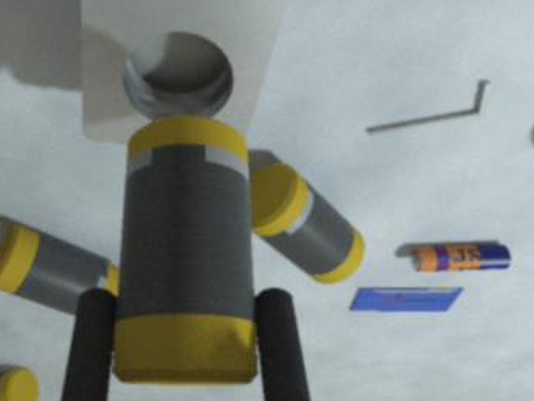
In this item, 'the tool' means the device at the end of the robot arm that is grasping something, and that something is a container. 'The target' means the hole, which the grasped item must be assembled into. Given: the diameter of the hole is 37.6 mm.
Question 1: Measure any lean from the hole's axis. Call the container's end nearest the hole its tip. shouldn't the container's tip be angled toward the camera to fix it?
no
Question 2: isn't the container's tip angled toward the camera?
yes
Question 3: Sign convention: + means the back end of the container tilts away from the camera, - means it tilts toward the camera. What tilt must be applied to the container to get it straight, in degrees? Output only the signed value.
-20
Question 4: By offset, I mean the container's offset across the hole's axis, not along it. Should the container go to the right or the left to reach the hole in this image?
The left
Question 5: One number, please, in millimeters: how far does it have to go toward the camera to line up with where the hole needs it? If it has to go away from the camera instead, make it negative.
+1.3 mm
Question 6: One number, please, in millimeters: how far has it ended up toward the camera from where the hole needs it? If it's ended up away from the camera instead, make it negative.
-1.3 mm
